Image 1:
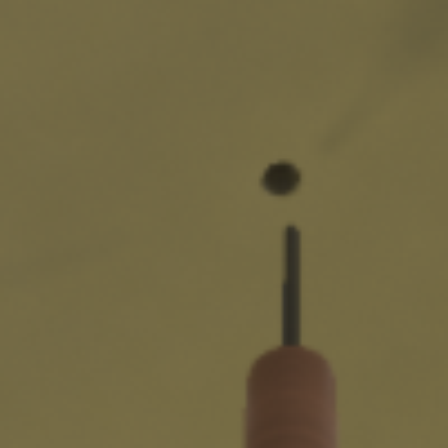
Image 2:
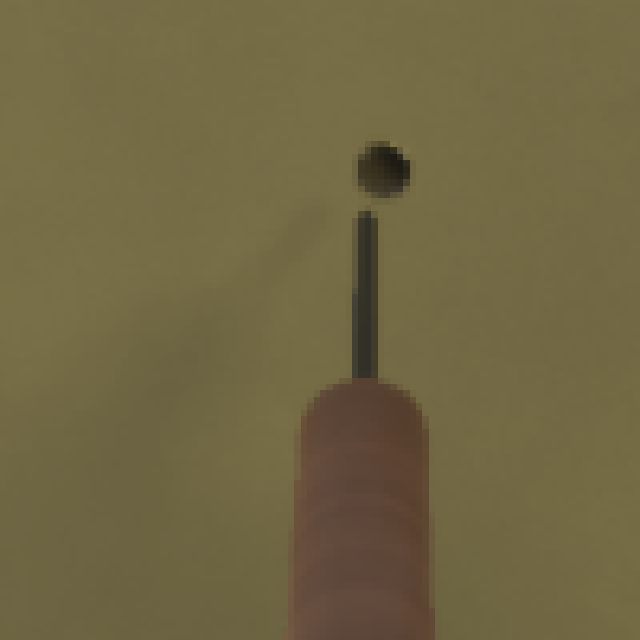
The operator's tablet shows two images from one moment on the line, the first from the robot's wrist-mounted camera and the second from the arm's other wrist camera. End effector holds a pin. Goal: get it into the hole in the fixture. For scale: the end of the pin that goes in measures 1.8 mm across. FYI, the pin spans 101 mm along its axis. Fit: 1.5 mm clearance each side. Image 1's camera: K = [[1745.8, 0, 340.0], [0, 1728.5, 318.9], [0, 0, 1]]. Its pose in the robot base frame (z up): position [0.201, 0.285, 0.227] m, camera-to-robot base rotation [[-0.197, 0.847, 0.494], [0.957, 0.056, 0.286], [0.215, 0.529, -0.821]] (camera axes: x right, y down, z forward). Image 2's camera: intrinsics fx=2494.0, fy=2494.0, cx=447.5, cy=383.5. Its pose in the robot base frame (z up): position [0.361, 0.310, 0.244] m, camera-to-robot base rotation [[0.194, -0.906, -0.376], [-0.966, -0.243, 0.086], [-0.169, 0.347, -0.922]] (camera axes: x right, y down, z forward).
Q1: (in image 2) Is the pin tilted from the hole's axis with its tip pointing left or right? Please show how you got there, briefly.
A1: Tip at [366, 209]
50 mm back along its center line: [362, 508]
If it were straight, that would be at [211, 430]
The difference has a component of 145.1 px right
At about 15.19 px/mm, that's 145.1 / 15.19 = 9.6 mm
Its rear end leans asin(9.6 / 50) = 11° that way, so its tip points left
So: left
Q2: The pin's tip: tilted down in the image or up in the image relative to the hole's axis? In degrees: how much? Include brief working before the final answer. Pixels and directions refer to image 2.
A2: Tip at [366, 209]
50 mm back along its center line: [362, 508]
If it were straight, that would be at [211, 430]
The difference has a component of 75.8 px down in the image
At about 14.36 px/mm, that's 75.8 / 14.36 = 5.3 mm
Its rear end leans asin(5.3 / 50) = 6° that way, so its tip points up in the image
So: up, 6°
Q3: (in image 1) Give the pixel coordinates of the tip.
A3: [291, 223]
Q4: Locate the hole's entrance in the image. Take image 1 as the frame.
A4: [281, 180]
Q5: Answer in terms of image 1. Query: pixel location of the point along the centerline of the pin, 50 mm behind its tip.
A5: [290, 435]
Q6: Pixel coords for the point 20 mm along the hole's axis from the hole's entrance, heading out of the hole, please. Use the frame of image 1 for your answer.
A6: [313, 260]
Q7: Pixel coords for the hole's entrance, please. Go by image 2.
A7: [382, 172]
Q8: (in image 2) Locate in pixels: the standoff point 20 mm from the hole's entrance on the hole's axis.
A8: [334, 240]
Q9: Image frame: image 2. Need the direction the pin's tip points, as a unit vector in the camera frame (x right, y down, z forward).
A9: [-0.02, -0.45, 0.89]
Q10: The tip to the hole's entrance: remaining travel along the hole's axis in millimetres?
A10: 11.2 mm
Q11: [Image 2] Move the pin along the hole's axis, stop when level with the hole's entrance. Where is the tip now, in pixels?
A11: [392, 173]
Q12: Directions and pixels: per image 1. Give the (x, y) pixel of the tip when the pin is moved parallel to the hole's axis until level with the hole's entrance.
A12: [274, 180]
